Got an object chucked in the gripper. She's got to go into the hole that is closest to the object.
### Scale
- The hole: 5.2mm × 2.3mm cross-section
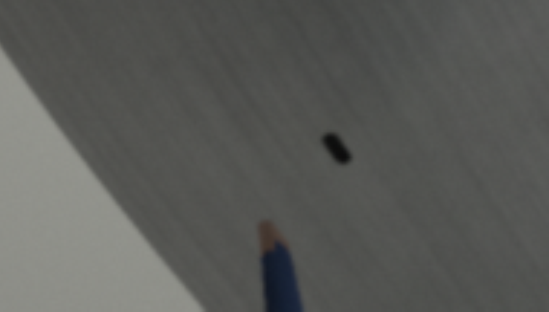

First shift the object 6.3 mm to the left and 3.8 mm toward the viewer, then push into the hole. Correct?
Not yet. That move goes the wrong way. Tilt the object's tail end 7.1° to the left and 16.3° away from the viewer, pivoting on its tip. Turn it 3.1° clockwise, as seen from its tail end. Move the object 6.3 mm to the right and 3.8 mm toward the viewer. Then push it straight in.
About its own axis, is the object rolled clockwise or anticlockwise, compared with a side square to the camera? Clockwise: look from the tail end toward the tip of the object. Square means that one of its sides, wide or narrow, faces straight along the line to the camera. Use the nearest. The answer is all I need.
Anticlockwise
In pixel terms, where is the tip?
(273, 236)
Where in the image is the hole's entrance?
(336, 148)
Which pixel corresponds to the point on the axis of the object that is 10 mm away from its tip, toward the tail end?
(279, 276)
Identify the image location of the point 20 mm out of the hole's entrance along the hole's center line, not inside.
(330, 258)
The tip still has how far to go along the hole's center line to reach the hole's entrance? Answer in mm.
13.0 mm
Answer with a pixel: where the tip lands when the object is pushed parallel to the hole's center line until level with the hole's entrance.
(282, 168)
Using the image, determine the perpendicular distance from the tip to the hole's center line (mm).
7.4
